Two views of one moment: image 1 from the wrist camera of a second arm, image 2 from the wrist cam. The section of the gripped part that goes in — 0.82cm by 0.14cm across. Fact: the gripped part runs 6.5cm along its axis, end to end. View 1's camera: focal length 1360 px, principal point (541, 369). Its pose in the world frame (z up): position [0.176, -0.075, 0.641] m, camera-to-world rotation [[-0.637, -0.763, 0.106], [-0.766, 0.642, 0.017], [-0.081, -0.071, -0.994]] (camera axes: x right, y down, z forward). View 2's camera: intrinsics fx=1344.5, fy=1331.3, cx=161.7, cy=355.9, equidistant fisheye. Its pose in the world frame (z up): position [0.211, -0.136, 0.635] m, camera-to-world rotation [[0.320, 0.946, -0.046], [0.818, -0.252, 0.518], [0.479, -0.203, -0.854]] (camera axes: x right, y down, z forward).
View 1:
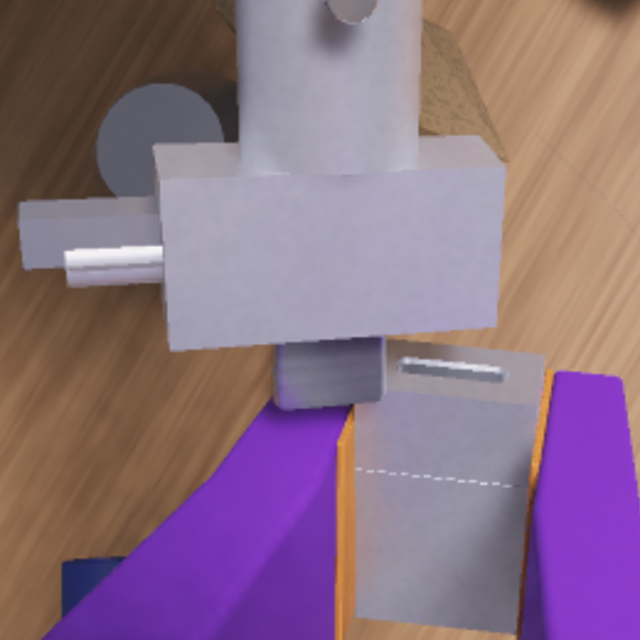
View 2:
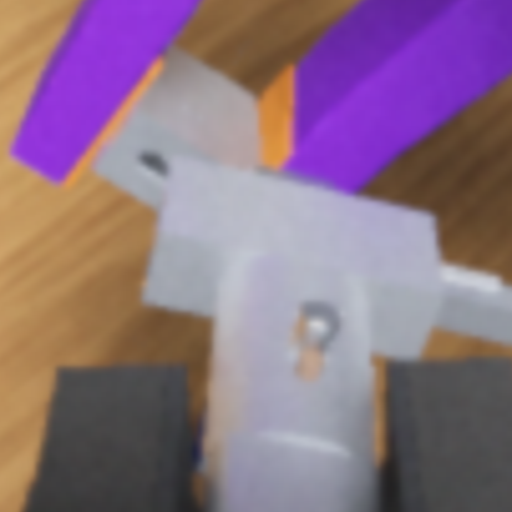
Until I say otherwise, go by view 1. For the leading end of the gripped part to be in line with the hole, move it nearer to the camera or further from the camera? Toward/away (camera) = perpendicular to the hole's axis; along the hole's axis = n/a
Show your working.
View 1: tip at (330, 401), hole at (452, 370)
View 2: tip at (293, 178), hole at (179, 180)
Let g be the gap along the axis, d the offset away from view 1's camera, and s the offset to the right in view 1
s ≈ -9.2 mm
In view 1 it looks -2.7 mm out along the axis: 0.83 g + 0.55 d + 0.03 s = -2.7
In view 2 it looks -0.7 mm out along the axis: 0.42 g + 0.84 d - 0.35 s = -0.7
Solving: g = 0.3 mm, d = -4.8 mm
=> Further
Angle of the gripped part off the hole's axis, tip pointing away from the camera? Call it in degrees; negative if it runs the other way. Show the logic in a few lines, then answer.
Tip at (330, 401)
20 mm back along its center line: (330, 141)
If it were straight, that would be at (325, 153)
The difference has a component of 13.9 px further from the camera
At about 6.34 px/mm, that's 13.9 / 6.34 = 2.2 mm
Its rear end leans asin(2.2 / 20) = 6° that way, so its tip points nearer to the camera
=> -6
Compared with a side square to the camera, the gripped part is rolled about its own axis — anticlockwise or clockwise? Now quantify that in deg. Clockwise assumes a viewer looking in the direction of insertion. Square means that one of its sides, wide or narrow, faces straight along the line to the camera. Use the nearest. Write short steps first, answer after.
Across its tip, its midline runs from (278, 406) to (380, 397)
Square to the camera, that would run from (278, 401) to (381, 401)
So it's rolled about 10° anticlockwise
=> 10° anticlockwise
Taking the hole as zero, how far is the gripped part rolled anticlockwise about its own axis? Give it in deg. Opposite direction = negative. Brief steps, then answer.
Across its tip, its midline runs from (278, 406) to (380, 397)
Matched to the hole, that would run from (279, 396) to (380, 406)
So it's rolled about 22° anticlockwise
=> 22
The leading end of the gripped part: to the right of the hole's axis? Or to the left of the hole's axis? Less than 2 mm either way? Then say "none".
Left
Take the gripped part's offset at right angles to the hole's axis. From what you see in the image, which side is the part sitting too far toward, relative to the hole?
The left
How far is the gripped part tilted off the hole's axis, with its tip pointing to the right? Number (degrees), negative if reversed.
-1
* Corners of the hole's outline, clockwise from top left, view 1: (401, 359), (505, 370), (503, 381), (398, 370)
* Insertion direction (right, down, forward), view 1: [-0.07, 0.83, 0.55]
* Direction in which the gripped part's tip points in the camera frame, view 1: [-0.07, 0.89, 0.46]
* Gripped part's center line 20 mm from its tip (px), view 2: (292, 305)
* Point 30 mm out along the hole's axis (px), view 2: (171, 355)
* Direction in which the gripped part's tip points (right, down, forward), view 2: [0.08, -0.61, 0.79]
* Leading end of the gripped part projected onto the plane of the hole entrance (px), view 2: (293, 177)
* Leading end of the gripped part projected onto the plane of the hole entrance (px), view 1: (330, 404)
